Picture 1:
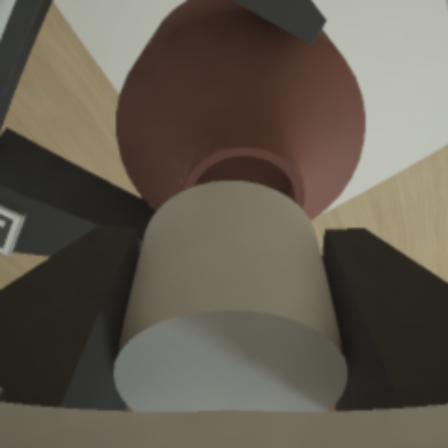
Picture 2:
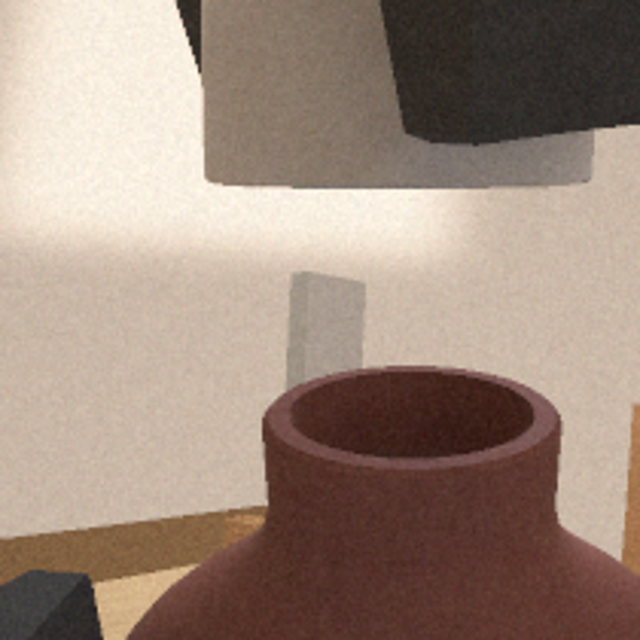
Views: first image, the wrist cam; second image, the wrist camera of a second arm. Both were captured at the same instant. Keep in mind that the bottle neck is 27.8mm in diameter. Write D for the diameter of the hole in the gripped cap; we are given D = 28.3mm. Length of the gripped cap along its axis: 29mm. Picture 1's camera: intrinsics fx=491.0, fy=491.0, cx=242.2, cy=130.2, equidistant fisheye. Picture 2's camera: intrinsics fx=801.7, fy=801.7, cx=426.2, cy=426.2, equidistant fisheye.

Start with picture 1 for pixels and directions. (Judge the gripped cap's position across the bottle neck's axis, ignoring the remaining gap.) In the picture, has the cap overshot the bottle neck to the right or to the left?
It has overshot to the left.

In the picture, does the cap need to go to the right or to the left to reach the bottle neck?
It needs to go to the right.

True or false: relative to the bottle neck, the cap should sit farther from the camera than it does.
True
